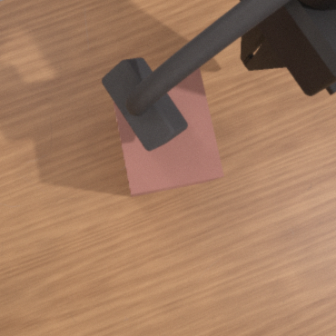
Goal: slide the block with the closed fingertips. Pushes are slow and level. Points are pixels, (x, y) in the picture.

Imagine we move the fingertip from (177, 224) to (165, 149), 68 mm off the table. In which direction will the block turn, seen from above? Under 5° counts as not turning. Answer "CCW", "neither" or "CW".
neither
